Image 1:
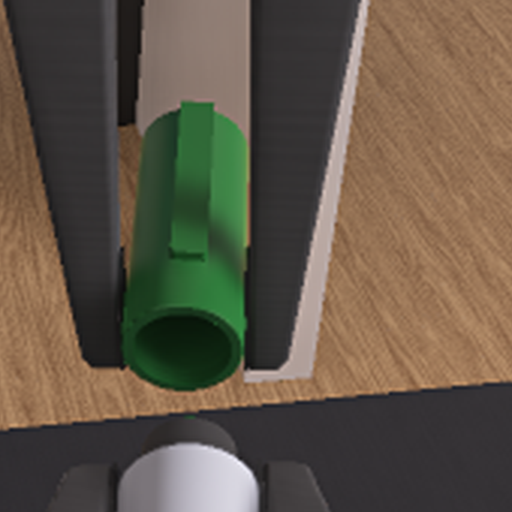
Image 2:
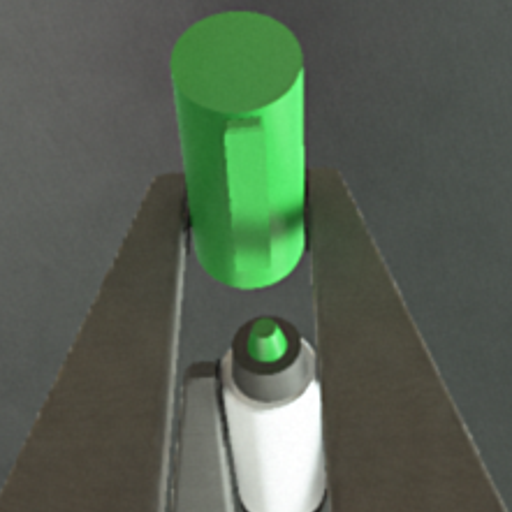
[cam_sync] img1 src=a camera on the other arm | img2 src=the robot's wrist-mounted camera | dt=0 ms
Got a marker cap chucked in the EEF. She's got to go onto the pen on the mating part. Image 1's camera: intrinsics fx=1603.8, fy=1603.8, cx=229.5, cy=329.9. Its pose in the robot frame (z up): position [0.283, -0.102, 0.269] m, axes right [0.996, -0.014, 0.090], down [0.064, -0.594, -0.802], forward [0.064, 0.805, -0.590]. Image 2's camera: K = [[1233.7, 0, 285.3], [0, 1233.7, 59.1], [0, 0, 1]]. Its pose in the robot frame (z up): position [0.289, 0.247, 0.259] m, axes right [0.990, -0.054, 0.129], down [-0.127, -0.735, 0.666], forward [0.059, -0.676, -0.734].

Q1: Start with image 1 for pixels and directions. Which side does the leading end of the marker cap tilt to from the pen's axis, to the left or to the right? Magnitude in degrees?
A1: left, 2 degrees
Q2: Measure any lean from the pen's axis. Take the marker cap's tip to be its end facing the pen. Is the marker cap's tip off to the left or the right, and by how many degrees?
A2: The left, 2°
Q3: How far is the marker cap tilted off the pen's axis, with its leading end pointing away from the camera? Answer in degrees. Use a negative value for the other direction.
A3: 7
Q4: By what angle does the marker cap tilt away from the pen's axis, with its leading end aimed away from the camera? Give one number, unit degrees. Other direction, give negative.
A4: 7
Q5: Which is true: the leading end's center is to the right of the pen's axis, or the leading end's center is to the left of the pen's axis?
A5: left
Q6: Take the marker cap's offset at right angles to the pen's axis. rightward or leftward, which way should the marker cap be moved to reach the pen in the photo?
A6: rightward
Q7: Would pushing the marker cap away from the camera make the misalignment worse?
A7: Yes
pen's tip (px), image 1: (189,428)
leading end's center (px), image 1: (182,350)
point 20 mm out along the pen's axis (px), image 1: (190,339)
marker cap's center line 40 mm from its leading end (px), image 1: (192,178)
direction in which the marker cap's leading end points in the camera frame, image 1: [-0.02, 0.70, -0.72]
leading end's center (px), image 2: (249,240)
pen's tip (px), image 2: (264,328)
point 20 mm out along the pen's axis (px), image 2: (257,258)
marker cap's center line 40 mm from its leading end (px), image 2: (238,92)
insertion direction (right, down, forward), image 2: [0.05, 0.73, 0.68]
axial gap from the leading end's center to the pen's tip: 21.1 mm
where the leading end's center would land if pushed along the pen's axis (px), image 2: (257,315)
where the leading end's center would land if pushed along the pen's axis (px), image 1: (180,445)
